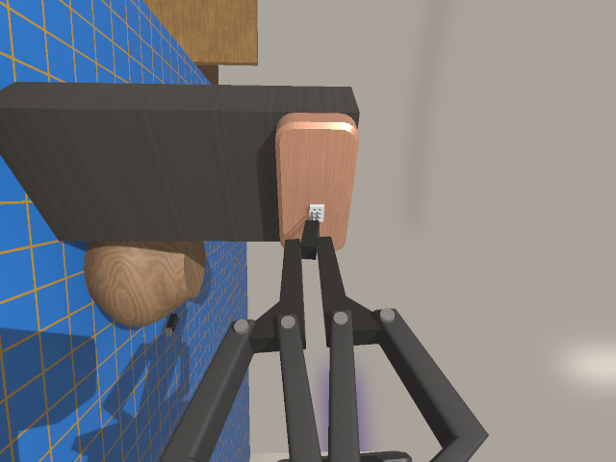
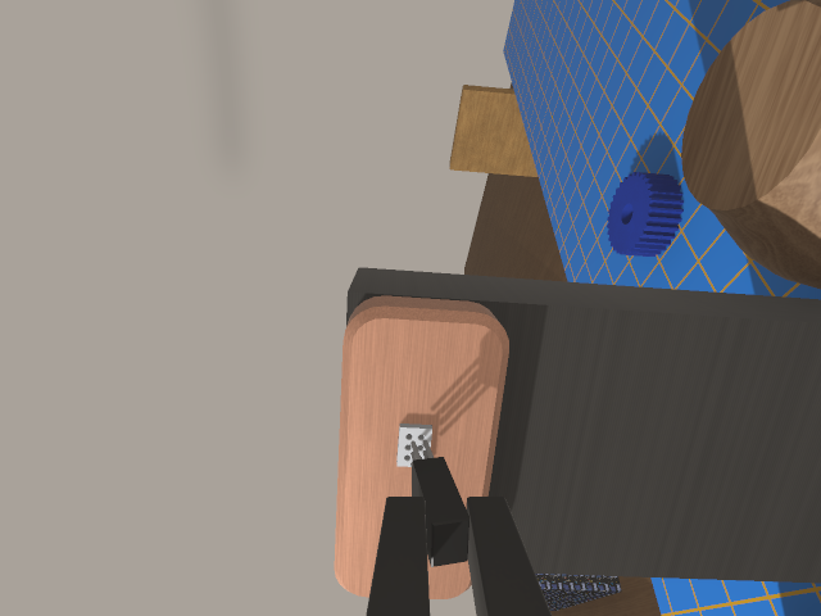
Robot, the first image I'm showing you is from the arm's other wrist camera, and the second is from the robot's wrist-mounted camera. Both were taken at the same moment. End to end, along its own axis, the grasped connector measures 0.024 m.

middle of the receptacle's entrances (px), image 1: (316, 214)
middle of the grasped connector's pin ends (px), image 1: (315, 216)
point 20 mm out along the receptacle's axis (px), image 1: (318, 243)
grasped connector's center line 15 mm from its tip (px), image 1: (310, 238)
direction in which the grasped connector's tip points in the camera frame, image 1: [0.14, -0.66, 0.74]
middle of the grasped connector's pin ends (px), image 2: (419, 452)
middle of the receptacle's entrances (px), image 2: (414, 447)
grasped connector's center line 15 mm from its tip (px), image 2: (436, 503)
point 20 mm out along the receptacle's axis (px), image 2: (419, 515)
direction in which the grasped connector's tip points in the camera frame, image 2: [-0.19, -0.29, 0.94]
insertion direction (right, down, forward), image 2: [-0.03, -0.27, 0.96]
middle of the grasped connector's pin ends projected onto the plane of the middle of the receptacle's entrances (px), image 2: (418, 448)
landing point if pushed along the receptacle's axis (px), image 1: (314, 214)
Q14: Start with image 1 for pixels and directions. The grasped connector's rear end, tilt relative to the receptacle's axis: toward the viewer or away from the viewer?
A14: toward
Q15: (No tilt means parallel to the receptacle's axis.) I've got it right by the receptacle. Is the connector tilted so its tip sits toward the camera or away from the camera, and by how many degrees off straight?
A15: Tip away from the camera, 2°
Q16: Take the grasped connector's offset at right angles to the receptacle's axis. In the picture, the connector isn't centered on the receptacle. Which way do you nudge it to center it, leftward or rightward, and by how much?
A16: Rightward, 0.9 mm
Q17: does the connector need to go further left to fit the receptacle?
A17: no
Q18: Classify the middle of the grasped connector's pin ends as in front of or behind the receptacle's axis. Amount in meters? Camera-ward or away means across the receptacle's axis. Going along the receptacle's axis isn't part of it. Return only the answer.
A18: 0.0001 m in front
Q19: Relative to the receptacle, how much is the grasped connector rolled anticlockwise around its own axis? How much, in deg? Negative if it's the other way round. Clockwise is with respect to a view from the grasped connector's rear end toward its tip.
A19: 4
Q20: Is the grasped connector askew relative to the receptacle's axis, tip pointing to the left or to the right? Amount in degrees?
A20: 9° right
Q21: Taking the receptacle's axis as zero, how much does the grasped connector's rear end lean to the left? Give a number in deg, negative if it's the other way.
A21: 9
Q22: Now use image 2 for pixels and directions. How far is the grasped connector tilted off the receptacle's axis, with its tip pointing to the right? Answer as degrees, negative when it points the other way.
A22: -9
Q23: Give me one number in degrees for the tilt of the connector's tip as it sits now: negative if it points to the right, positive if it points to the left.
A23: +9°
